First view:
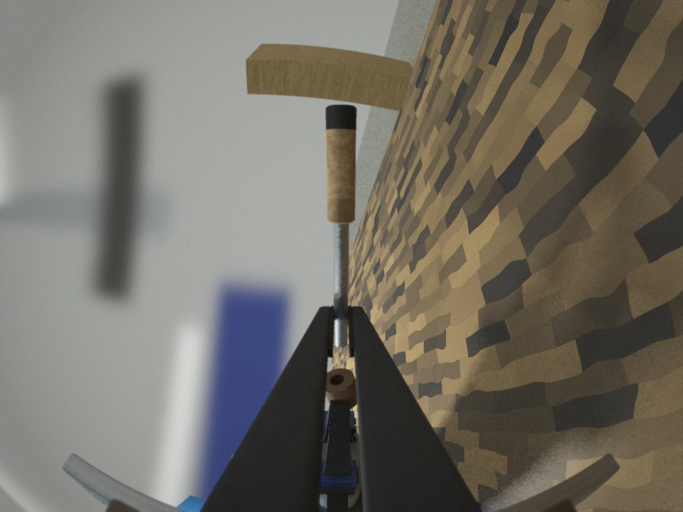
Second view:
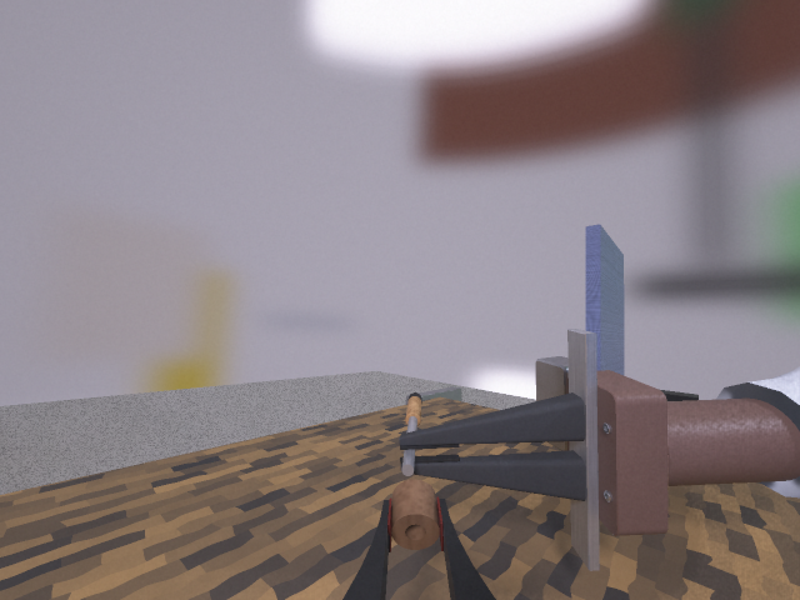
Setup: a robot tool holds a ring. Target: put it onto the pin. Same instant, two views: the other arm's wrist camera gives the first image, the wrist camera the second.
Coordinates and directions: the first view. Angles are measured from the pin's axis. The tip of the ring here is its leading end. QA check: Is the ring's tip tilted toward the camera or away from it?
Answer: The tip is tilted 4.3° away from the camera.

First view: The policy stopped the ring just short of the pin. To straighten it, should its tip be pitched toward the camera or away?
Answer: Its tip should be pitched toward the camera.

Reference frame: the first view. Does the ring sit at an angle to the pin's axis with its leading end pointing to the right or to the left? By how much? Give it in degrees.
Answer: left, 14.9°

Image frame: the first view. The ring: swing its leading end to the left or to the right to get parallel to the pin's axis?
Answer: right

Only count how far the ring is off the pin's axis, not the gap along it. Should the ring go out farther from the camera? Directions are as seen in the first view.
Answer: Yes

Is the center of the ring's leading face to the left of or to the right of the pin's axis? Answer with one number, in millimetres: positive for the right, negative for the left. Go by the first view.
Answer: -2.2

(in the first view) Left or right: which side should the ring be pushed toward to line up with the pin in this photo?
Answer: right
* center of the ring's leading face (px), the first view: (337, 379)
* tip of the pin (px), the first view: (341, 343)
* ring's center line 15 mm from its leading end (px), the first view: (344, 397)
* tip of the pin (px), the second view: (407, 470)
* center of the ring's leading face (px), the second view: (413, 495)
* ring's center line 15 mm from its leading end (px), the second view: (415, 530)
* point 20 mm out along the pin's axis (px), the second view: (405, 496)
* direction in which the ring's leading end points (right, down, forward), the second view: [0.00, -0.30, 0.95]
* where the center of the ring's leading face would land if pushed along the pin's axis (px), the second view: (415, 466)
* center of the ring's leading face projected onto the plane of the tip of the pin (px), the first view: (336, 348)

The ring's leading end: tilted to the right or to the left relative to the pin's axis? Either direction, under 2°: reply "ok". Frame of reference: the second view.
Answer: left

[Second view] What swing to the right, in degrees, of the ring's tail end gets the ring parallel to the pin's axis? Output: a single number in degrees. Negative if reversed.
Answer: -5.7

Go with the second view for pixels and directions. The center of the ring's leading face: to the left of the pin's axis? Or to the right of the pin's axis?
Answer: right

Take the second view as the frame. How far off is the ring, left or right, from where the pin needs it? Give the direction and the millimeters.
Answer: 3.6 mm right
